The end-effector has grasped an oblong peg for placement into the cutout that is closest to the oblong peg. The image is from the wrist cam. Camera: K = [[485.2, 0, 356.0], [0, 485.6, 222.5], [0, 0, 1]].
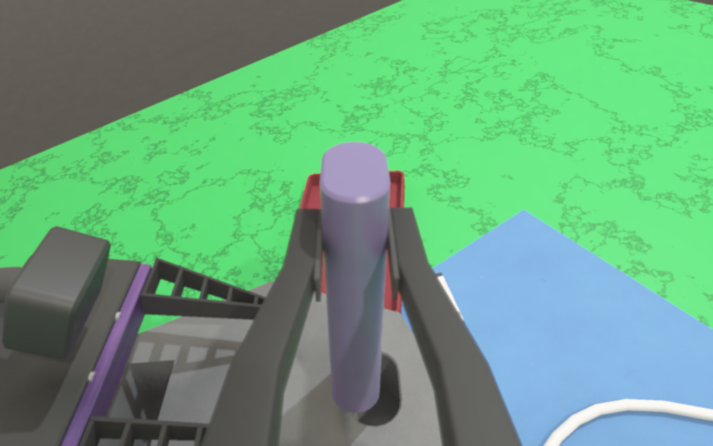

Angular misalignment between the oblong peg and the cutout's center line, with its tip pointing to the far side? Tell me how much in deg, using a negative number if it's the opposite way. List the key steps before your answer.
If it were straight, the oblong peg would be seen about 30° from end-on
It's seen about 34° from end-on
Its tail end leans 34 - 30 = 4° to the far side, so its tip points to the near side
Final answer: -4

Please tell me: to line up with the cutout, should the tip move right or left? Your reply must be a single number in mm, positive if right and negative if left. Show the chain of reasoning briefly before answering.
Tip at [355, 378], cutout at [374, 386]
Gap along the axis ≈ 11.8 mm
Pushed straight in, it lands at [357, 389]
Its miss has a component of 16.5 px left
Scale that way ≈ 1.89 px/mm
Offset = 16.5 / 1.89 = 8.7 mm
Final answer: +8.7

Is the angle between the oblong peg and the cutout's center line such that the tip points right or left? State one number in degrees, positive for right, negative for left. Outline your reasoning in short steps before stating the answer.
Tip at [355, 378]
50 mm back along its center line: [355, 313]
If it were straight, that would be at [342, 321]
The difference has a component of 13.9 px right
At about 2.24 px/mm, that's 13.9 / 2.24 = 6.2 mm
Its tail end leans asin(6.2 / 50) = 7° that way, so its tip points left
Final answer: -7

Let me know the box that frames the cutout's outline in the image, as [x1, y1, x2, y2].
[349, 352, 400, 425]

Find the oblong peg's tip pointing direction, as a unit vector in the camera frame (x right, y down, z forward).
[0.00, 0.78, 0.62]
